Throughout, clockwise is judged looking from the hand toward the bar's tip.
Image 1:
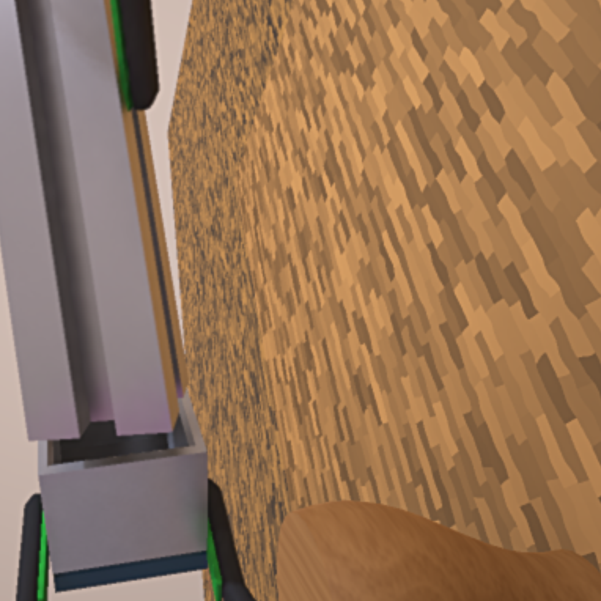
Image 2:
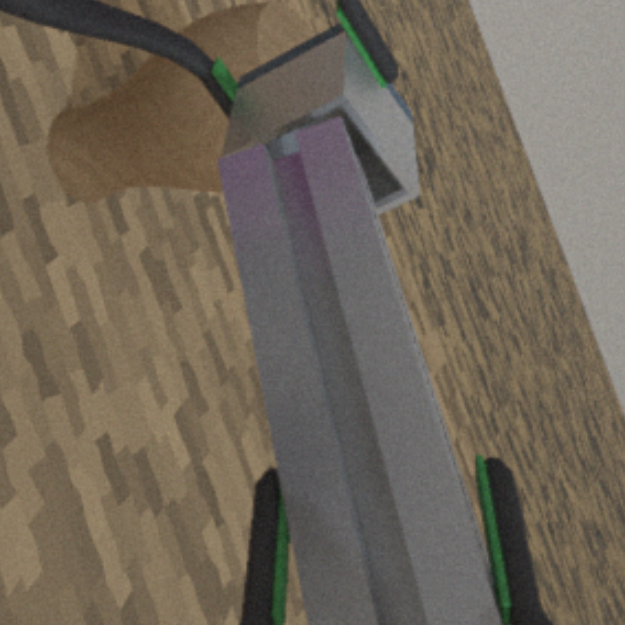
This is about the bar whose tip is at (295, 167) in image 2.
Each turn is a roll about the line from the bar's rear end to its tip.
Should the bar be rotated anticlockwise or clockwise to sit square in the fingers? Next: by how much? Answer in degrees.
clockwise, 9.5°
